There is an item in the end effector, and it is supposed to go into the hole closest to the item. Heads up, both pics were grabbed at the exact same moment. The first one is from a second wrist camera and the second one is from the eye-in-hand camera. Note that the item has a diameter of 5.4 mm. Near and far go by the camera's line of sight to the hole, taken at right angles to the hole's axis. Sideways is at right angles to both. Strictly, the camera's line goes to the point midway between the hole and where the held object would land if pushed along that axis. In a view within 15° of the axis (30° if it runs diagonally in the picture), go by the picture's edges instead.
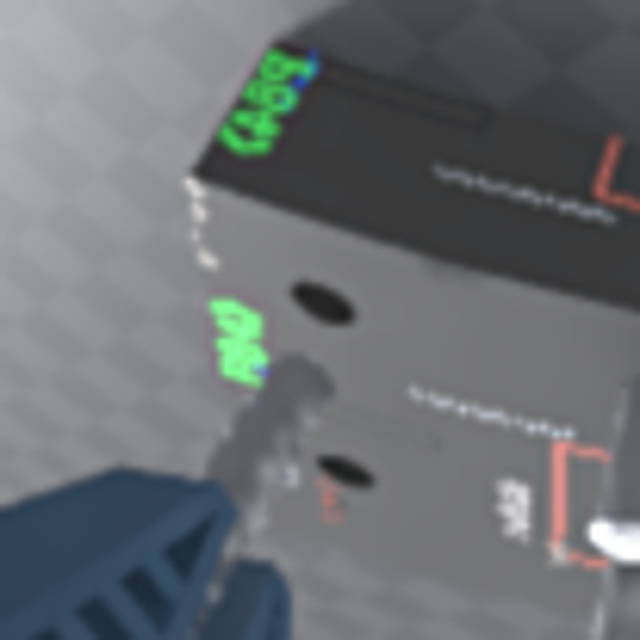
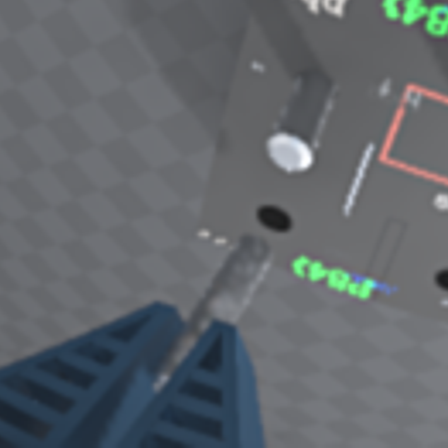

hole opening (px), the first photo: [323, 304]
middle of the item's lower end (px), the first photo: [306, 371]
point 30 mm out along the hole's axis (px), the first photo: [196, 586]
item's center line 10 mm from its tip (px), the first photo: [256, 452]
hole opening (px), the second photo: [274, 218]
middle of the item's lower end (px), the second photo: [258, 245]
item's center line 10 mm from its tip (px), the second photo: [230, 289]
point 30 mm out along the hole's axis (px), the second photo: [222, 364]
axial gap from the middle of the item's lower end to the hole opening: 8 mm
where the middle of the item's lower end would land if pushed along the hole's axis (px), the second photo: [270, 211]
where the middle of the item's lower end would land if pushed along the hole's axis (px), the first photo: [337, 303]
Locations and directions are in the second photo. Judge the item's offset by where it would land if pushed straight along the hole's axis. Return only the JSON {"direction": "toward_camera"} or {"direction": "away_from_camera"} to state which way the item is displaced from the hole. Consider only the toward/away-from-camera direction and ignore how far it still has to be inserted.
{"direction": "toward_camera"}
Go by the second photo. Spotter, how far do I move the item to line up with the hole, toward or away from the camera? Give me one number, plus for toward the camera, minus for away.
-1 mm
